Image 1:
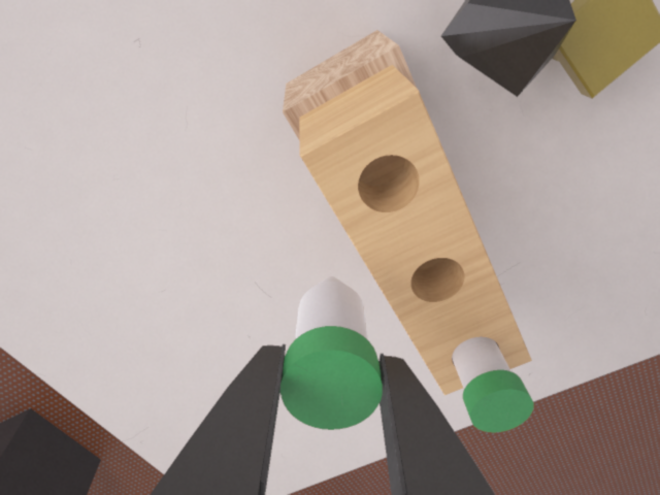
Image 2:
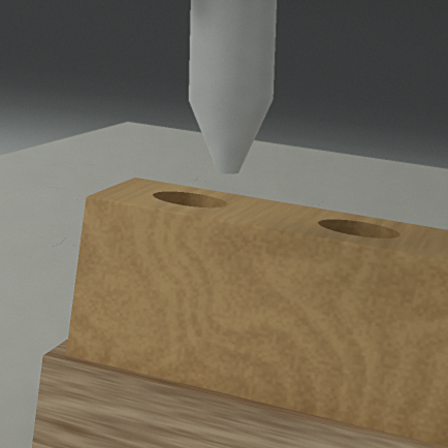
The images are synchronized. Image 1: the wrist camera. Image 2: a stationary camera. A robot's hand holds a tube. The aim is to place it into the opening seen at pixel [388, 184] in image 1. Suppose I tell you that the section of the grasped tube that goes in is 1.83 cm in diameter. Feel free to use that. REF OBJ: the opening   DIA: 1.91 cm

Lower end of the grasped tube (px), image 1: [331, 282]
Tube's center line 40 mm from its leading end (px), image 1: [331, 365]
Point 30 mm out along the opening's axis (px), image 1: [408, 231]
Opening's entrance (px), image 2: [190, 199]
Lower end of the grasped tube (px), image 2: [228, 172]
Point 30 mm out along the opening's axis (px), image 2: [208, 81]
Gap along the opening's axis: 13 mm
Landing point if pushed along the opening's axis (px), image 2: [219, 228]
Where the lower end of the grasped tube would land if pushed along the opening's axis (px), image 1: [329, 260]
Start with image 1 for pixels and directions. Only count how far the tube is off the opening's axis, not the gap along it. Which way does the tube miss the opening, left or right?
left
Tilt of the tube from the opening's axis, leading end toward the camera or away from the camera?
Away
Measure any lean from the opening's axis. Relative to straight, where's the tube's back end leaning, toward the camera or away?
It's leaning toward the camera.
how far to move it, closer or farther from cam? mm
closer, 22 mm
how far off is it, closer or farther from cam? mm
farther, 22 mm
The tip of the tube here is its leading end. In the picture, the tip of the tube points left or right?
right
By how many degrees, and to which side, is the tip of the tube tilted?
2° to the right
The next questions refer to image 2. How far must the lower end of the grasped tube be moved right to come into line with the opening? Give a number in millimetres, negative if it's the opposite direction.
-8
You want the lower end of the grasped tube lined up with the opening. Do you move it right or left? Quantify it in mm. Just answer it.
Left, 8 mm
